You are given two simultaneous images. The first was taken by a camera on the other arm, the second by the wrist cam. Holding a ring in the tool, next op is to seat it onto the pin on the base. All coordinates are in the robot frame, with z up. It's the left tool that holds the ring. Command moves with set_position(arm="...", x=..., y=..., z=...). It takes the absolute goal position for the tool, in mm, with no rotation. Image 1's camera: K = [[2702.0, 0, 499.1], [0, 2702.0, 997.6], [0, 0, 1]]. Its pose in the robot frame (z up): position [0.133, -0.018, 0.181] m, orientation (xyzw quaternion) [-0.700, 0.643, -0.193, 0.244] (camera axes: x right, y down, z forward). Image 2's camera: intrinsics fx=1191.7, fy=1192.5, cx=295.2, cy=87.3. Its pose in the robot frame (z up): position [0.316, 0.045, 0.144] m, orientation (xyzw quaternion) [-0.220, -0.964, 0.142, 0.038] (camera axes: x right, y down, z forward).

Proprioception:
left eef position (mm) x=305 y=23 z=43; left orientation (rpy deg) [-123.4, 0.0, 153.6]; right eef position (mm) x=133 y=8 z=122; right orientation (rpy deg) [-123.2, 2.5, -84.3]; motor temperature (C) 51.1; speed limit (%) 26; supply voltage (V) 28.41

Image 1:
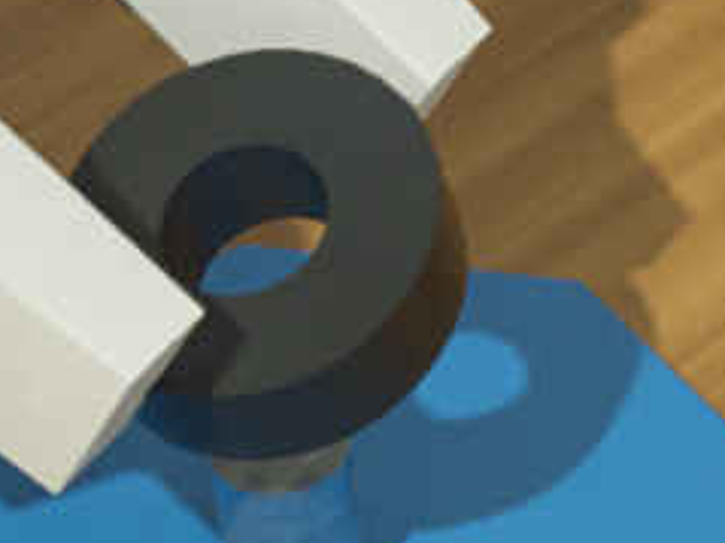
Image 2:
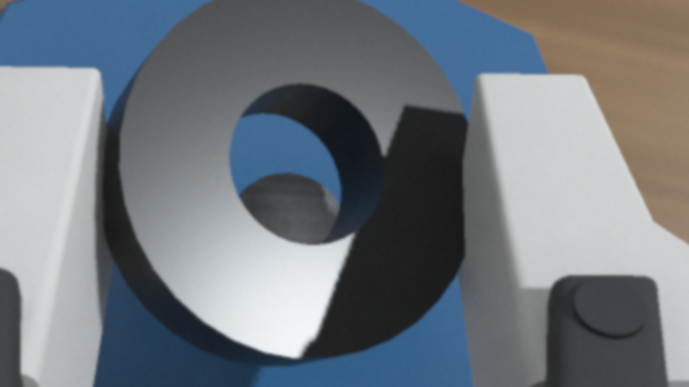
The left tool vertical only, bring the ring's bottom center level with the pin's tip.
set_position(arm="left", x=305, y=23, z=27)
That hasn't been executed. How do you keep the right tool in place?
set_position(arm="right", x=133, y=8, z=122)
